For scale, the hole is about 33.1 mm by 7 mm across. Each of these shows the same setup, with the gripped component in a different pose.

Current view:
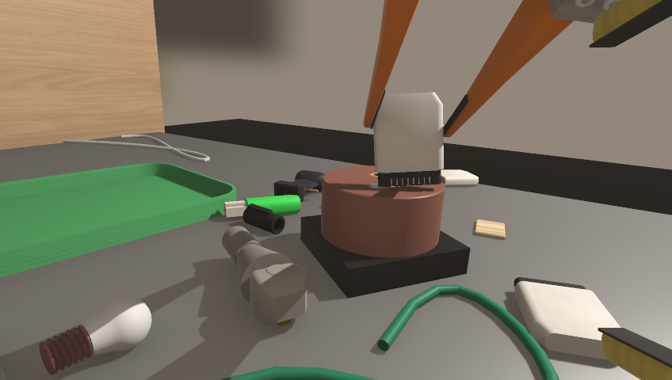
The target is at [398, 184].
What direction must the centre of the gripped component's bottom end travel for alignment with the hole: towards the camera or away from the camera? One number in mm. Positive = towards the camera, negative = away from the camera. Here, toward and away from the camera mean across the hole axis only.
-7.1
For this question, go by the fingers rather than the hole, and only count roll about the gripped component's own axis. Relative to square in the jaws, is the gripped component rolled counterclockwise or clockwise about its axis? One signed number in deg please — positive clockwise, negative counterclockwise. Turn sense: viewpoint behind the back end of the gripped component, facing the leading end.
2
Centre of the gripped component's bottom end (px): [409, 185]
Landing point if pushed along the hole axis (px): [409, 188]
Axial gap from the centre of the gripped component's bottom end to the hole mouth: 2.1 mm

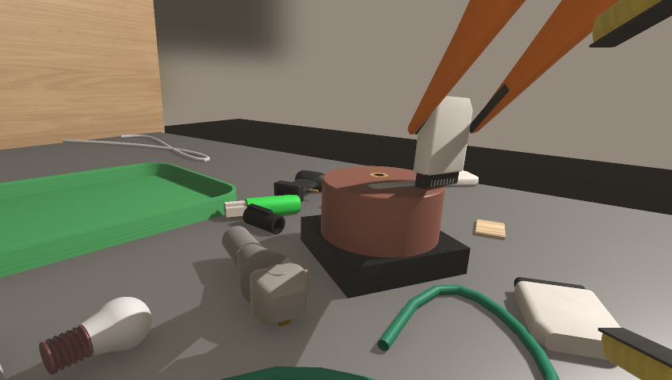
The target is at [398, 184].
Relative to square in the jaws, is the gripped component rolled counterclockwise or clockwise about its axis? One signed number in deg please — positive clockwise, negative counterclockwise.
-17
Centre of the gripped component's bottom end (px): [436, 184]
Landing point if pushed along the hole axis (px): [436, 186]
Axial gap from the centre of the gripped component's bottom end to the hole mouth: 1.1 mm
